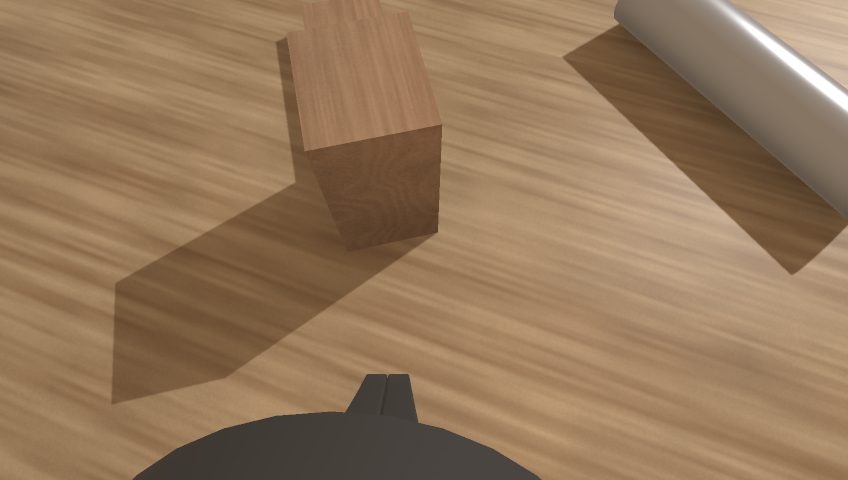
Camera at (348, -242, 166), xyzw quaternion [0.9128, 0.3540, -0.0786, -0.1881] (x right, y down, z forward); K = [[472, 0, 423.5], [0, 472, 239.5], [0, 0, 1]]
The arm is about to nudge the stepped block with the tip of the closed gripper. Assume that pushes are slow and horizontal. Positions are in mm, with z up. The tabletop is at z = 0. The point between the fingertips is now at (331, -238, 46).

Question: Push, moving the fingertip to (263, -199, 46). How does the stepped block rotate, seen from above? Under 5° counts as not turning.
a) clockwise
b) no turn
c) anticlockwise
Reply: a

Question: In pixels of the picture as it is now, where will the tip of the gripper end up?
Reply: (317, 128)

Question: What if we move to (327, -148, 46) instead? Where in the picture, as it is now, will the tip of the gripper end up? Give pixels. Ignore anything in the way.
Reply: (585, 144)

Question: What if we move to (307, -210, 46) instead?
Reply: (398, 243)
